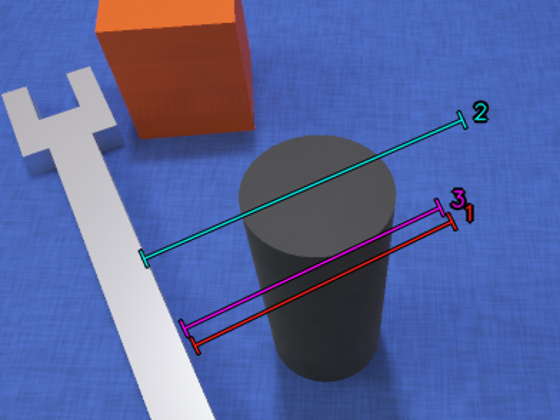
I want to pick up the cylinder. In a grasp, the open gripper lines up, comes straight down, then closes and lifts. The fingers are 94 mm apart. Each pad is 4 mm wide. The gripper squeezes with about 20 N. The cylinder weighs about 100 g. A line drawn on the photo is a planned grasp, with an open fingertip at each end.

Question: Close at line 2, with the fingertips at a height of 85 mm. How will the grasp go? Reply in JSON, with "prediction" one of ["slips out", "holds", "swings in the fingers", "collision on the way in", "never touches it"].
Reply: {"prediction": "never touches it"}
